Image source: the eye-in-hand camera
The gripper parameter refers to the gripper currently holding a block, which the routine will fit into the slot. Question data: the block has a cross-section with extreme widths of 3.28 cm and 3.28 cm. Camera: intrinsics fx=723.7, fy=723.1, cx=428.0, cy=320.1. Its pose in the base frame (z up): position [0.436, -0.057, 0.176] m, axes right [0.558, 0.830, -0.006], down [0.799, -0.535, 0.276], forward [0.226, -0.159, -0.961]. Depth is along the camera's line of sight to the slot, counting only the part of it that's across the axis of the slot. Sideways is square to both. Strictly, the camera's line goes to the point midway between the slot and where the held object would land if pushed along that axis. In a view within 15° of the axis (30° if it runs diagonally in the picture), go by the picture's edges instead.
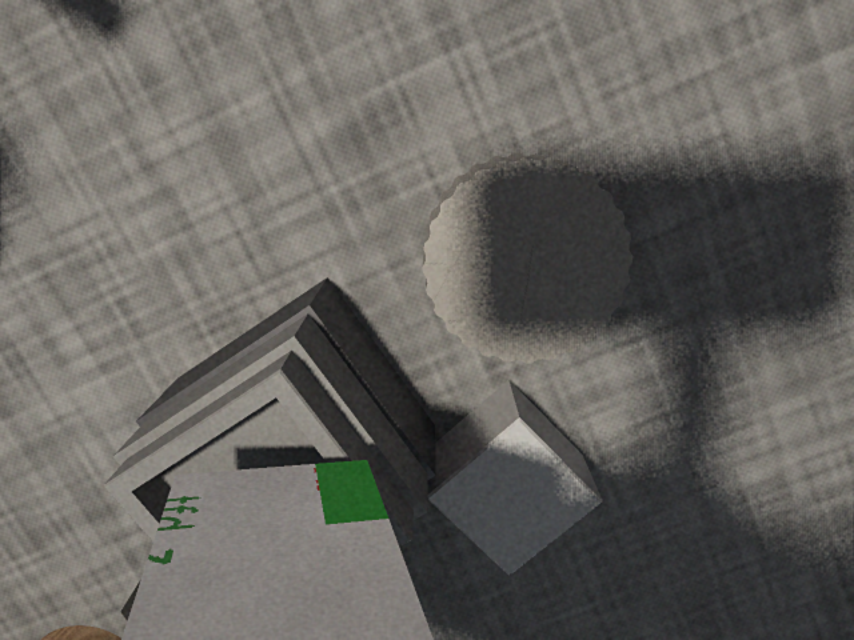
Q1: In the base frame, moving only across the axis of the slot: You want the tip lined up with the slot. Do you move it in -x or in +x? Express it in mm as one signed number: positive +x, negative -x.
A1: -5
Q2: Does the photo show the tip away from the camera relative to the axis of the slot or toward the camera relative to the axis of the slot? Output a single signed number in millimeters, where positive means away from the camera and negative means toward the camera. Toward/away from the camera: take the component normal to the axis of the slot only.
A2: 1
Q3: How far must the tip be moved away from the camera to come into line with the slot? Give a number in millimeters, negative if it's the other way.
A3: -1
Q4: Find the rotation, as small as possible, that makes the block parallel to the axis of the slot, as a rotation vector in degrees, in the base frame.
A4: [14, -2, 0]
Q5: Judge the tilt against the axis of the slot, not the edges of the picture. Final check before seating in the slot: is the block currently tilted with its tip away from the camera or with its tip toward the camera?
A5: It is tilted with its tip 10° away from the camera.
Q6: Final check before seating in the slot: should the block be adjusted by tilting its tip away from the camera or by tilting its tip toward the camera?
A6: It should be adjusted by tilting its tip 10° toward the camera.
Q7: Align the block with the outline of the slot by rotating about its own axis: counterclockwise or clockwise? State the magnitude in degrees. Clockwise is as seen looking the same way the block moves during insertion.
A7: counterclockwise, 35°
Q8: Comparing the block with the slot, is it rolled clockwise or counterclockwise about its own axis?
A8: clockwise
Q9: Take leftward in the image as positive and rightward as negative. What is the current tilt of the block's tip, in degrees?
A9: 9°
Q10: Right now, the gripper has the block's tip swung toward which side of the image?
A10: Left
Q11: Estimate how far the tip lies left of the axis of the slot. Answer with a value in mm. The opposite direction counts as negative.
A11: -6
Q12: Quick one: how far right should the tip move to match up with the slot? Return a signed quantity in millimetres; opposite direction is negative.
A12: -6
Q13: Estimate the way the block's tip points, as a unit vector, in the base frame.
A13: [-0.04, -0.24, -0.97]
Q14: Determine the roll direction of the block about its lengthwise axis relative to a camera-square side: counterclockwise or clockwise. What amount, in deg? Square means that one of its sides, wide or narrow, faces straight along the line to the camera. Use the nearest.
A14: counterclockwise, 1°
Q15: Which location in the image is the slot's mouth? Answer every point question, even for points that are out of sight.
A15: [258, 513]
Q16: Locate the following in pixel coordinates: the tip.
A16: [277, 553]
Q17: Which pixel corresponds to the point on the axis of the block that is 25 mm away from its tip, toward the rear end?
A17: [279, 635]
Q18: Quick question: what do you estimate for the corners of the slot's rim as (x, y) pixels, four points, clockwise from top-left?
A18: [131, 491], [276, 397], [384, 535], [243, 619]
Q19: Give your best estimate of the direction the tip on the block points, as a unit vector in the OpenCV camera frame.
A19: [-0.21, -0.17, 0.96]
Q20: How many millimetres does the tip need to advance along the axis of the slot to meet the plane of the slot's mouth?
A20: 8 mm
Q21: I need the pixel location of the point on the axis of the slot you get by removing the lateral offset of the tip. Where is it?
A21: [248, 537]
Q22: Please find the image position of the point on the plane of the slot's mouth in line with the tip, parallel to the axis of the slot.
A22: [285, 529]
